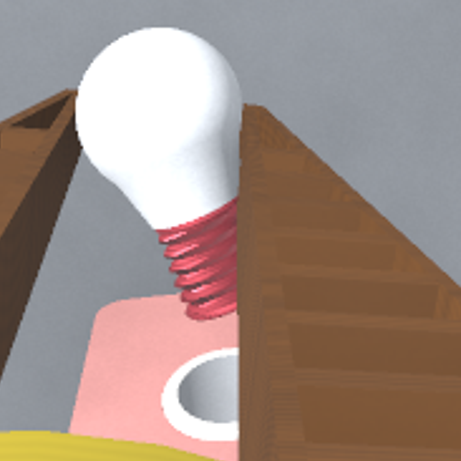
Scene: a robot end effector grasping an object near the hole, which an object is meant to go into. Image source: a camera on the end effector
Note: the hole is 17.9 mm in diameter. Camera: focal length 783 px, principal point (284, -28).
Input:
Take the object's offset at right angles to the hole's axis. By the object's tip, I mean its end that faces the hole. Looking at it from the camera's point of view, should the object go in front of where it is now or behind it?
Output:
front
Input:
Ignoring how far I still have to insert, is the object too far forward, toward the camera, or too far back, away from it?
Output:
It's too far back.
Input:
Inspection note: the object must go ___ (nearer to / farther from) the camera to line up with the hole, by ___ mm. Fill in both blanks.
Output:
Nearer to, 5.8 mm
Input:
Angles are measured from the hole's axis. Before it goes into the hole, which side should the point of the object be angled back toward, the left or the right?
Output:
It should be angled back toward the left.
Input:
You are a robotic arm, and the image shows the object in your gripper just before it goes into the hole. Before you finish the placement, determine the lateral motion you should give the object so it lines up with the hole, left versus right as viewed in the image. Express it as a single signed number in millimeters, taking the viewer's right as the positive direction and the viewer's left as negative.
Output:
-1.3 mm
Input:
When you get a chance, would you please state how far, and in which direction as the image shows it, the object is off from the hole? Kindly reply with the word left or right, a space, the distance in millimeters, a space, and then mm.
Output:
right 1.3 mm
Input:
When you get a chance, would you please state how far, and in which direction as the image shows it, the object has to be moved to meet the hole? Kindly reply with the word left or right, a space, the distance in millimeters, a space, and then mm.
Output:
left 1.3 mm
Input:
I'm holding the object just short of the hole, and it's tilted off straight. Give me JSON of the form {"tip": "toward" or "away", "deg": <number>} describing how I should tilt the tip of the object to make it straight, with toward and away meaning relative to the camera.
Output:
{"tip": "away", "deg": 11}
